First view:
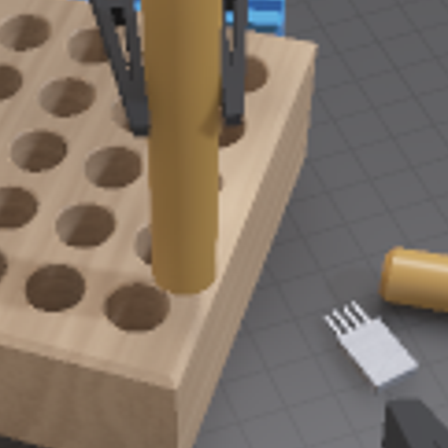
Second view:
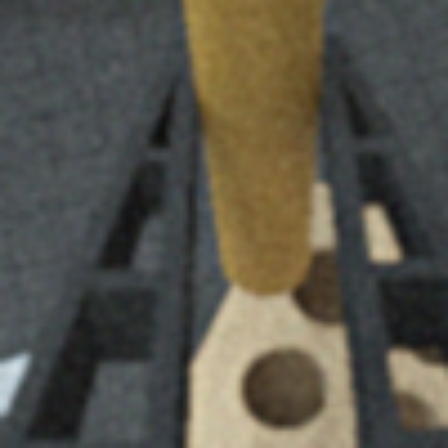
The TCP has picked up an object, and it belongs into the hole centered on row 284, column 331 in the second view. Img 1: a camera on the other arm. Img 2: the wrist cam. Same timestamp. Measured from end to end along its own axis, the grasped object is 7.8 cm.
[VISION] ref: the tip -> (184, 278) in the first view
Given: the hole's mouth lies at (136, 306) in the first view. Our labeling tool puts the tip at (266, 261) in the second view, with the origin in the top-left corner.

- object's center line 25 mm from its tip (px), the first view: (183, 185)
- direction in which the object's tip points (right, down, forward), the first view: [0.08, 0.56, 0.82]
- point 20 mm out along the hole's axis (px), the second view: (337, 225)
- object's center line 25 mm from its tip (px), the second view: (262, 187)
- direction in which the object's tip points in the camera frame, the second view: [0.03, 0.52, 0.85]
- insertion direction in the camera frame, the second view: [0.03, 0.57, 0.82]
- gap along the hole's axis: 7.9 mm
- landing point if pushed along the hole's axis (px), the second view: (267, 282)
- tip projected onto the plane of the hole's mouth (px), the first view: (184, 303)
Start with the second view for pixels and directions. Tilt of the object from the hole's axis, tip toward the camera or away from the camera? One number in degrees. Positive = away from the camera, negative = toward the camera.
3
